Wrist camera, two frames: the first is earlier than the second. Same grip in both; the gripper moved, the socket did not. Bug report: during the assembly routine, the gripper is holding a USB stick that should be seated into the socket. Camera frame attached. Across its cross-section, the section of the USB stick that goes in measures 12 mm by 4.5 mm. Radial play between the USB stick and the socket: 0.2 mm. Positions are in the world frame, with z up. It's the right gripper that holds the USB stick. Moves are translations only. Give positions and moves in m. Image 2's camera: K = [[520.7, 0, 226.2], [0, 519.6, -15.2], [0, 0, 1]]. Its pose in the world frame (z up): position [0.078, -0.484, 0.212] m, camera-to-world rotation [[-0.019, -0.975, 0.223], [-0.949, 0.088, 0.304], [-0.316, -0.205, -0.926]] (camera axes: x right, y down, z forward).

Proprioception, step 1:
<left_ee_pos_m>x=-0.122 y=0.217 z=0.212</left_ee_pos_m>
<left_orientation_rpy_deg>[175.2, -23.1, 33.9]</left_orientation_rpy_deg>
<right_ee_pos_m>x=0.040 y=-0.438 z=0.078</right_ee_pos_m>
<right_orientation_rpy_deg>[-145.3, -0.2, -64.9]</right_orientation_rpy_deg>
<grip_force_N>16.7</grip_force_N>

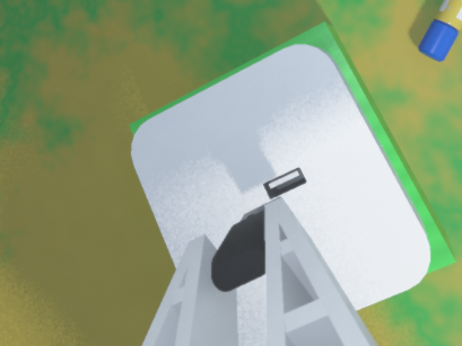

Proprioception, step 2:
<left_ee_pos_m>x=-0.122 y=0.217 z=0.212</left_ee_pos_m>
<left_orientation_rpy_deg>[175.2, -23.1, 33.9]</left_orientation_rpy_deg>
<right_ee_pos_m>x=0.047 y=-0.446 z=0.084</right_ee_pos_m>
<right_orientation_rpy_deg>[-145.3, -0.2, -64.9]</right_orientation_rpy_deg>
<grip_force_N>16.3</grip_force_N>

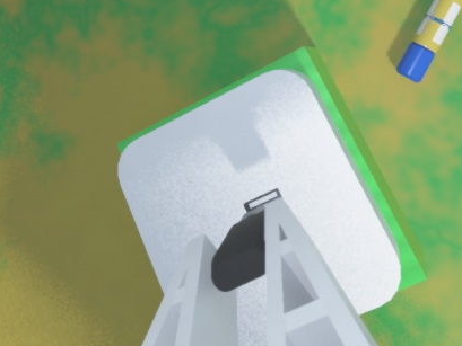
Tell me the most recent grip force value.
16.3 N
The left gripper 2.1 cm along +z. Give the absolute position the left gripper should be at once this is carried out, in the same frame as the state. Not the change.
x=-0.122 y=0.217 z=0.233
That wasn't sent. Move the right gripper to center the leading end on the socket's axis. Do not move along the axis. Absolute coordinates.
x=0.045 y=-0.442 z=0.084
